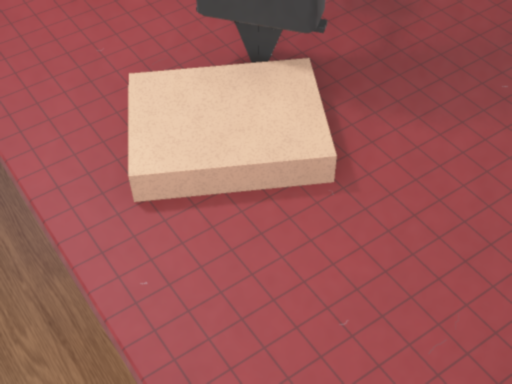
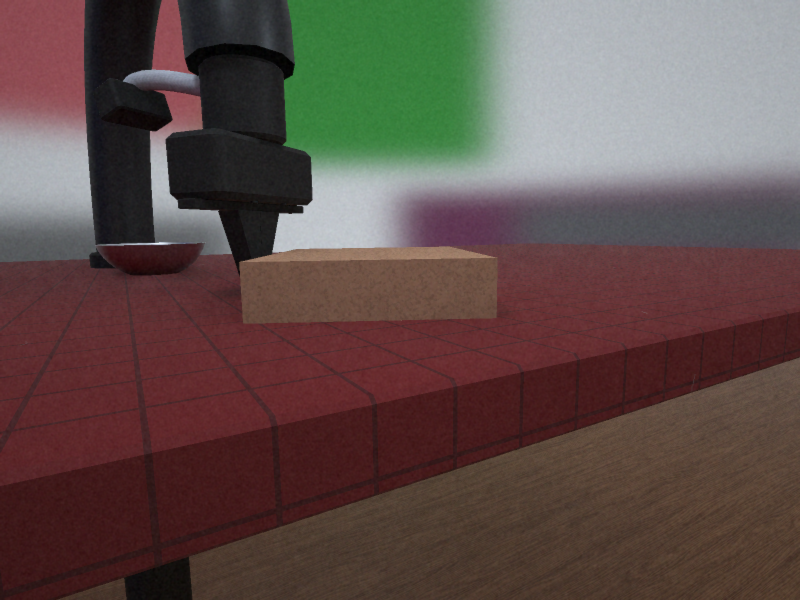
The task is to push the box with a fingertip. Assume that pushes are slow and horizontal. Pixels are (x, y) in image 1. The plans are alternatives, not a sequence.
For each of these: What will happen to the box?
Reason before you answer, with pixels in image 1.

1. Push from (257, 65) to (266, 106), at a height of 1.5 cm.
Center of mass: (227, 125)
Looking along the push, its line passes 3.7 cm left of the center of mass.
Pushing on the left turns it clockwise.
Answer: It slides, and turns clockwise by about 20° (seen from above).

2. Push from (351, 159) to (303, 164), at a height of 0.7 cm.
Center of mass: (227, 125)
Looking along the push, its line passes 4.7 cm left of the center of mass.
Pushing on the left turns it clockwise.
Answer: It slides, and turns clockwise by about 10° (seen from above).

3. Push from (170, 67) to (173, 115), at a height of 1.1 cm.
Center of mass: (227, 125)
Looking along the push, its line passes 4.5 cm right of the center of mass.
Pushing on the right turns it counterclockwise.
Answer: It slides, and turns counterclockwise by about 20° (seen from above).
